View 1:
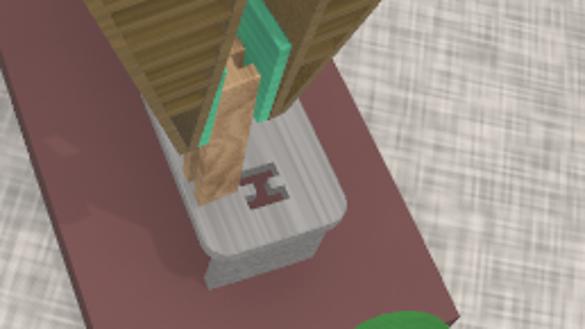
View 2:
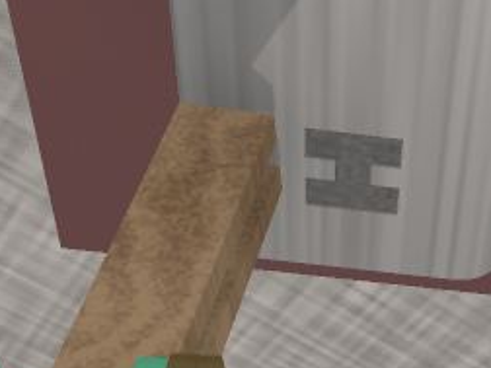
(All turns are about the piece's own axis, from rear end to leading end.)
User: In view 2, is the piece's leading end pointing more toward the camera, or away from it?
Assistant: Away

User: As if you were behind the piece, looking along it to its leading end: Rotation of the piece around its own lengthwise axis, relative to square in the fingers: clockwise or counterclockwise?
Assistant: Clockwise
